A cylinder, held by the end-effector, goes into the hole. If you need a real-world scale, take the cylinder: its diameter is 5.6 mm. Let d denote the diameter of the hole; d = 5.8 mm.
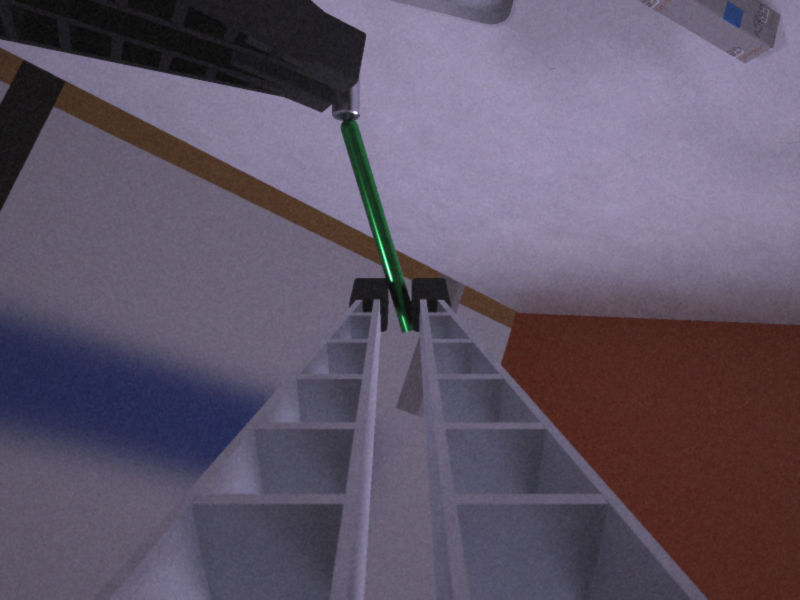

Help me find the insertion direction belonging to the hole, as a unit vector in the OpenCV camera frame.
[0.00, -1.00, 0.02]

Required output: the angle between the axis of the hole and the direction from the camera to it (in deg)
70°

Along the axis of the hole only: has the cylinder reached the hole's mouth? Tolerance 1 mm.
Yes

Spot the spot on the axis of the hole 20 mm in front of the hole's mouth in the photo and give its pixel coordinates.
(345, 182)

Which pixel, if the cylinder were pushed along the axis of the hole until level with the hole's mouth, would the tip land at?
(346, 118)

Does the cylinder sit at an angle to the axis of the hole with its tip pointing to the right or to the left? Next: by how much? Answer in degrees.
Left, 17°

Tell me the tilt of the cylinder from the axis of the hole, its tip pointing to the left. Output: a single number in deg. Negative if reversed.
+17

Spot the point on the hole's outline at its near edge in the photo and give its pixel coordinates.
(346, 113)

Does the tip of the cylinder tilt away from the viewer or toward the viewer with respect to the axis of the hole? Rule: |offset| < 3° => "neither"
Toward

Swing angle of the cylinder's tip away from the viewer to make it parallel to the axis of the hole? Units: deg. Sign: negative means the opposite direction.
+5

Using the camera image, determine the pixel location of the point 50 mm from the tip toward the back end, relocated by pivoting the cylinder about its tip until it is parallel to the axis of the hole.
(346, 281)

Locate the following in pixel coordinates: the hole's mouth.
(346, 116)

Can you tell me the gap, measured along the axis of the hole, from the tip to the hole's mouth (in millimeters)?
0.3 mm

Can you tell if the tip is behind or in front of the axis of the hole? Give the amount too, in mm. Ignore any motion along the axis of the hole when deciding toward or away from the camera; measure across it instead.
Behind, 1.1 mm

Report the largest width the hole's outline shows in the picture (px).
19 px

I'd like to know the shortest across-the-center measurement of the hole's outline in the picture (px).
7 px
